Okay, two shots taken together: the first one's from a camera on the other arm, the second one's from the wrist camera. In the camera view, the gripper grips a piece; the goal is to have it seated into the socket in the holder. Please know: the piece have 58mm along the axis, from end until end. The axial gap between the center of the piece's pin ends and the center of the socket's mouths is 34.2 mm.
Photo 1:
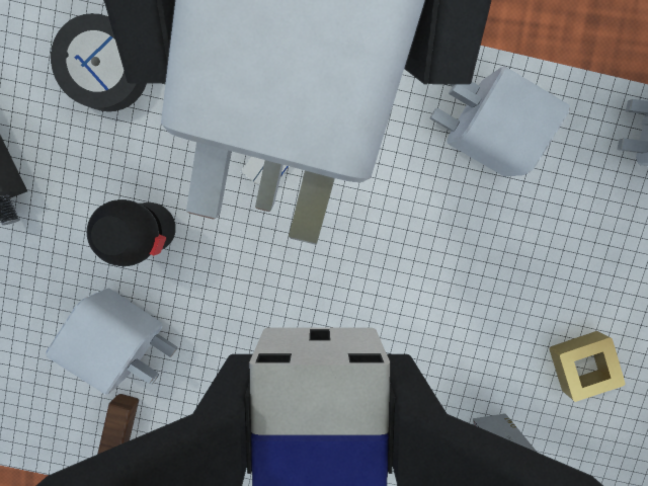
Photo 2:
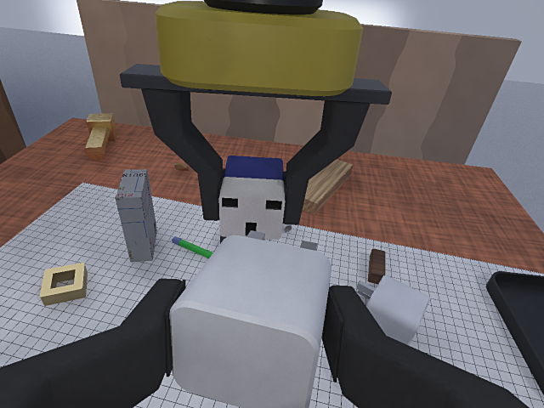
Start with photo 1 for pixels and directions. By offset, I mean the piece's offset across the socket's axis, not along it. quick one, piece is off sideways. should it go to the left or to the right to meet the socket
to the right
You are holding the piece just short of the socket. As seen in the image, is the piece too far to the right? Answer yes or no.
No
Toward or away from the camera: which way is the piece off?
Toward the camera
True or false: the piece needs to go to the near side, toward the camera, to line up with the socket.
False
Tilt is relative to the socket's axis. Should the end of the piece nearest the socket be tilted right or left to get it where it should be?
right
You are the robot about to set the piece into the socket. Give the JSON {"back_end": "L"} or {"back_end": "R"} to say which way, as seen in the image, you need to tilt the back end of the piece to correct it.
{"back_end": "L"}
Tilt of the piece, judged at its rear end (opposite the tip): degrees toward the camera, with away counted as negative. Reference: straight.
15°
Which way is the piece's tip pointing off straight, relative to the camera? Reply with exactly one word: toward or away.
away
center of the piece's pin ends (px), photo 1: (260, 214)
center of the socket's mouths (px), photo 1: (319, 343)
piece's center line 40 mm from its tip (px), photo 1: (299, 33)
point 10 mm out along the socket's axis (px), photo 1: (319, 306)
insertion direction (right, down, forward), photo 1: [0.00, 0.99, 0.11]
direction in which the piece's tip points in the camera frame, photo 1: [-0.25, 0.91, 0.33]
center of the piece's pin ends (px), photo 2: (281, 259)
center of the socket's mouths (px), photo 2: (251, 218)
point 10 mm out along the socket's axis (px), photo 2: (250, 231)
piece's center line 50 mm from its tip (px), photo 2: (245, 345)
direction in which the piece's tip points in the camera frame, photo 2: [0.24, -0.37, 0.90]
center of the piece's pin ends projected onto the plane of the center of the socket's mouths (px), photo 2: (279, 210)
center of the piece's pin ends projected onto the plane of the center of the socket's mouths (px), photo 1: (262, 353)
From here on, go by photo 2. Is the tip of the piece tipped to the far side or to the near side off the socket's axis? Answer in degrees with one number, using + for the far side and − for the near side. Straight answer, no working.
14
